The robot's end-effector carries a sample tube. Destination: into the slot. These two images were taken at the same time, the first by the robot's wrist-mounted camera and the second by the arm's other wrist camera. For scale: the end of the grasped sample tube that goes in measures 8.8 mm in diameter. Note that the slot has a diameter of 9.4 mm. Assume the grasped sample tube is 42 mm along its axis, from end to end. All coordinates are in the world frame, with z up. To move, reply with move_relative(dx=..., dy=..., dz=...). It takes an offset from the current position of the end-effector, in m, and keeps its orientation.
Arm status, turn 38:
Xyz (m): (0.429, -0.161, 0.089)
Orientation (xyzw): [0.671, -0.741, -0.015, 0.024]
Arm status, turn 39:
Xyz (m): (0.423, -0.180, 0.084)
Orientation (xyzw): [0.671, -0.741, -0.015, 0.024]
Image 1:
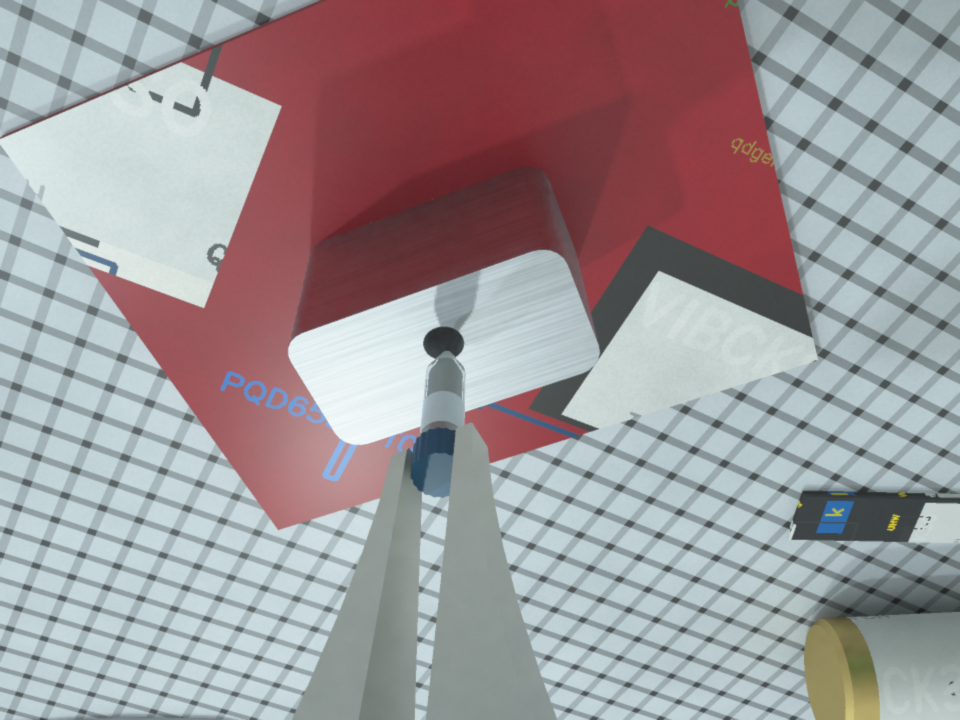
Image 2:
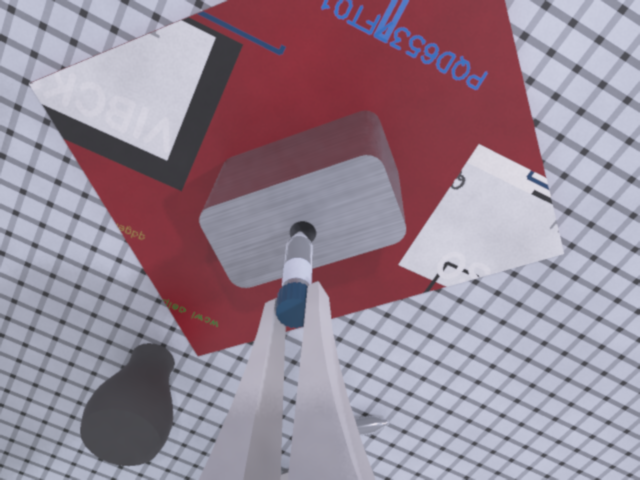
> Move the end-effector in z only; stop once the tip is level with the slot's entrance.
move_relative(dx=0.000, dy=0.000, dz=-0.003)

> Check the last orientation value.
[0.671, -0.741, -0.015, 0.024]

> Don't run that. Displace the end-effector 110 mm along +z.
move_relative(dx=0.000, dy=0.000, dz=0.110)
